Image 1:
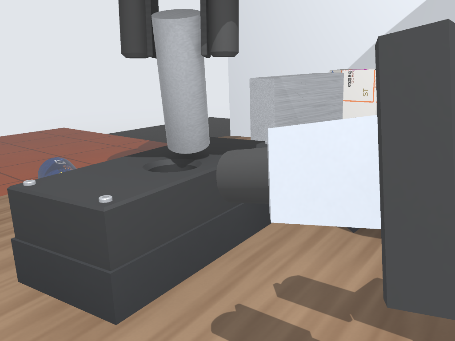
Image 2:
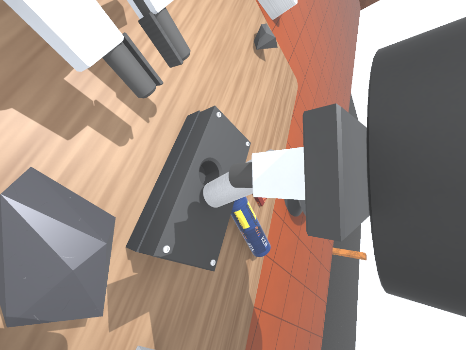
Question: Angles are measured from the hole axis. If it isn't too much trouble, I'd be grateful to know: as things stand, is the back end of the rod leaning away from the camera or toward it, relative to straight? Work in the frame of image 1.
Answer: Toward
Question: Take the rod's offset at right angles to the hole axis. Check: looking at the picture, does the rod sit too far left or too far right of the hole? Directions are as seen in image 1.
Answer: Too far right
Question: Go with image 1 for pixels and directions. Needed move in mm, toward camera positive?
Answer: 14.2 mm
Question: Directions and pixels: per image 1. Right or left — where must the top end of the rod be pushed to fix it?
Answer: It must be pushed to the right.
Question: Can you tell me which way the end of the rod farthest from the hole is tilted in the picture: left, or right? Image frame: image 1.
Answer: Left
